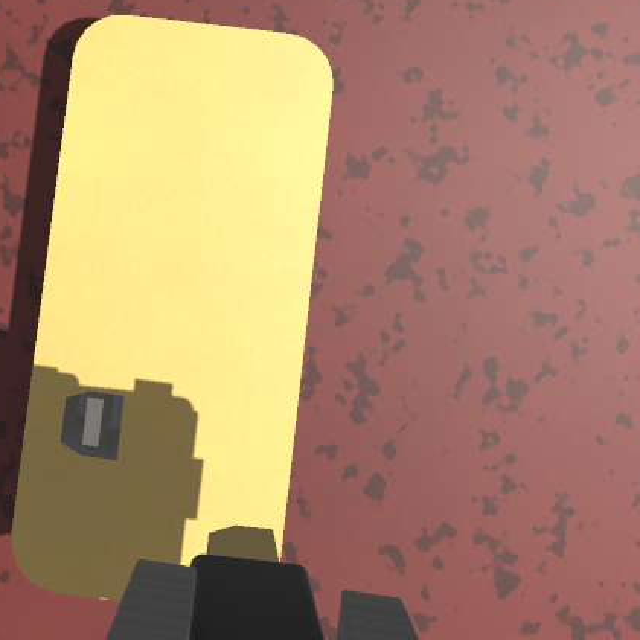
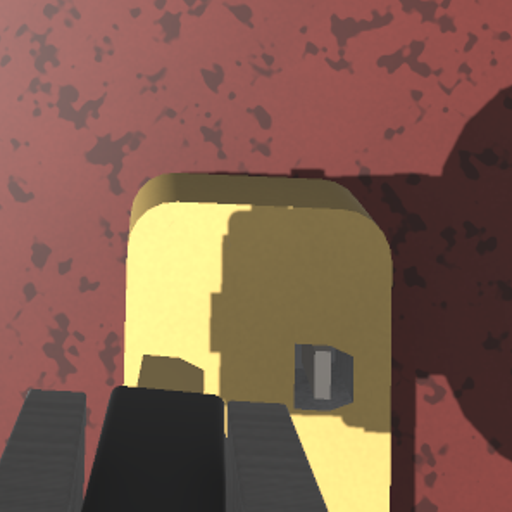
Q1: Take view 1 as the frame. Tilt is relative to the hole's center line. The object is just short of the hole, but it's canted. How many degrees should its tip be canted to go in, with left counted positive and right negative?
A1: -4°

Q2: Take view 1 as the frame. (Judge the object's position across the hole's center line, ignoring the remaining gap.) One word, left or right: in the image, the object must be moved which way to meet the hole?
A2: left

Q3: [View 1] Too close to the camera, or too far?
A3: Too far.
